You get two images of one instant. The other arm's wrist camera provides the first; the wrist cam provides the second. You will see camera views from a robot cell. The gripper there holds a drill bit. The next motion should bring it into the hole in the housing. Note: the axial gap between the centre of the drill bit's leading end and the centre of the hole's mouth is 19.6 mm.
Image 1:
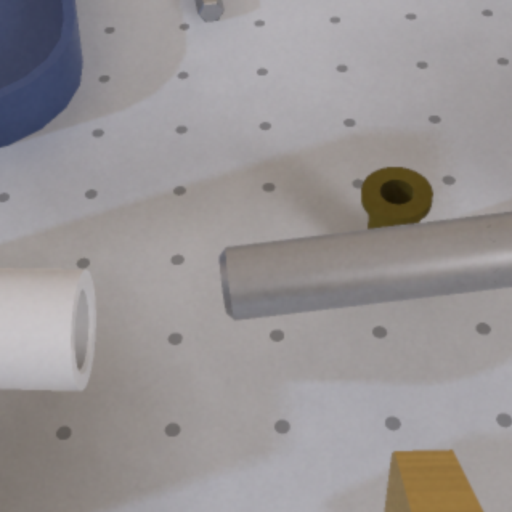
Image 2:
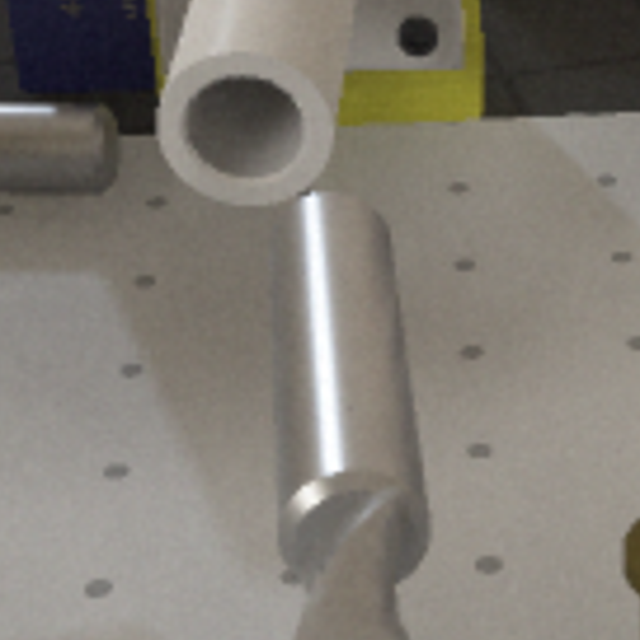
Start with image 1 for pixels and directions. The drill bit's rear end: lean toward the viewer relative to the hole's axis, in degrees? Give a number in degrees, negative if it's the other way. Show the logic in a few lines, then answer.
Leading end at [223, 284]
30 mm back along its center line: [422, 260]
If it were straight, that would be at [425, 288]
The difference has a component of 0.3 px away from the viewer
At about 0.86 px/mm, that's 0.3 / 0.86 = 0.3 mm
Its rear end leans asin(0.3 / 30) = 1° that way, so its leading end points toward the viewer
Final answer: -1
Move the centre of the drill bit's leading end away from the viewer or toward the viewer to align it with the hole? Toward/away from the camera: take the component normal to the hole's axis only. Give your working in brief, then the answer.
Image 1: leading end at [223, 284], hole at [84, 329]
Image 2: leading end at [329, 241], hole at [245, 130]
Let g be the gap along the axis, d the offset away from image 1's camera, and s the offset downward in image 1
s ≈ -7.0 mm
In image 1 it looks 20.5 mm out along the axis: 0.98 g + 0.2 d = 20.5
In image 2 it looks 9.7 mm across the axis (right is positive): 0.8 d - 0.61 s = 9.7
Solving: g = 19.5 mm, d = 6.8 mm
Final answer: toward
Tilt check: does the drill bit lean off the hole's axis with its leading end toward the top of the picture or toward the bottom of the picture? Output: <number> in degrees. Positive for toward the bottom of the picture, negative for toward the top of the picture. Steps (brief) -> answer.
Leading end at [223, 284]
30 mm back along its center line: [422, 260]
If it were straight, that would be at [425, 288]
The difference has a component of 28.0 px toward the top of the picture
At about 6.77 px/mm, that's 28.0 / 6.77 = 4.1 mm
Its rear end leans asin(4.1 / 30) = 8° that way, so its leading end points toward the bottom of the picture
Final answer: 8
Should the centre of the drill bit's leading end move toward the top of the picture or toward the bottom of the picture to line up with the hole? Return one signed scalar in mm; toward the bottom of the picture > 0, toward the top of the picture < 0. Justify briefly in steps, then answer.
Leading end at [223, 284], hole at [84, 329]
Gap along the axis ≈ 19.6 mm
Pushed straight in, it lands at [95, 282]
Its miss has a component of 47.7 px toward the top of the picture
Scale that way ≈ 6.8 px/mm
Offset = 47.7 / 6.8 = 7.0 mm
Final answer: 7.0
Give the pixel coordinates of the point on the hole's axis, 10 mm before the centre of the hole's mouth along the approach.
[152, 331]
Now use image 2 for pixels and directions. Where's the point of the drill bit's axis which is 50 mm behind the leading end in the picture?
[356, 549]
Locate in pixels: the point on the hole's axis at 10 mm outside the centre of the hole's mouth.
[233, 179]
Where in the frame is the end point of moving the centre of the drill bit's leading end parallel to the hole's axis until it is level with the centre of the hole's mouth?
[344, 140]
